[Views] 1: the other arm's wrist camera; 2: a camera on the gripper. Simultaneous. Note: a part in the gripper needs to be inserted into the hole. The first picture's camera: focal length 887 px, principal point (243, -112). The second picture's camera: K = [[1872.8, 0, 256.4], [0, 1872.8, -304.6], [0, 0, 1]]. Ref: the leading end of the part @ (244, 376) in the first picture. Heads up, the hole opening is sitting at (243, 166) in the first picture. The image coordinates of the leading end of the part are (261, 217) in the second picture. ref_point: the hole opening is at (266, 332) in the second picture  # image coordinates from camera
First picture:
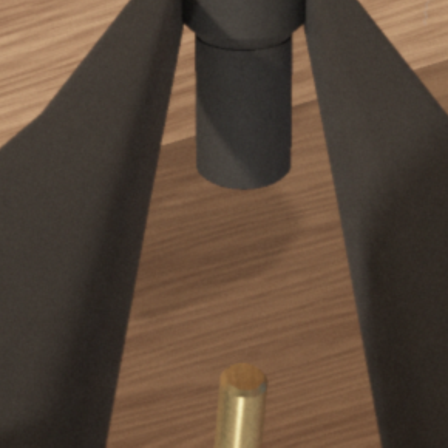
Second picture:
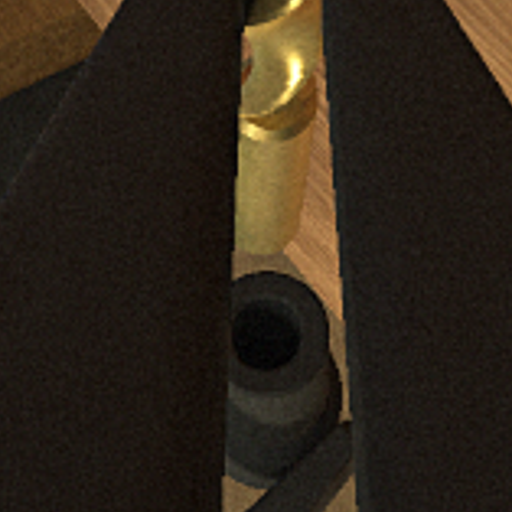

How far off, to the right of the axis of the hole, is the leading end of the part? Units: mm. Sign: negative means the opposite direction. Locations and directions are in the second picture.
0
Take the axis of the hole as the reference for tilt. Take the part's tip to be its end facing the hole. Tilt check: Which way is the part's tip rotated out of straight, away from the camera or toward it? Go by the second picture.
The tip is rotated 4.5° away from the camera.
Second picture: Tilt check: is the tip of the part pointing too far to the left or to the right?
left
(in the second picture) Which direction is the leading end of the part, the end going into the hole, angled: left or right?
left
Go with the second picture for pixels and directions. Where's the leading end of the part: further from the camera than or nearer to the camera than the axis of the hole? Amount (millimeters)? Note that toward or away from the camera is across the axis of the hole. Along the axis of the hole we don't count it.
0 mm
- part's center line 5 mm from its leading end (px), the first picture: (241, 411)
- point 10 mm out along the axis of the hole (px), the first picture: (243, 241)
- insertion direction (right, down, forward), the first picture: [0.00, -0.98, -0.18]
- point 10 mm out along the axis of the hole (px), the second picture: (265, 297)
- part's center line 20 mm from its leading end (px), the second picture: (268, 137)
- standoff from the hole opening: 29 mm
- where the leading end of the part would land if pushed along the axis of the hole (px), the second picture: (266, 331)
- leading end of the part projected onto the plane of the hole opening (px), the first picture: (244, 166)
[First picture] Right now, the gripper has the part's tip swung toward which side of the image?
Right
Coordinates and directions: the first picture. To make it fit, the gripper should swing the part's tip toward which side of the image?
Left
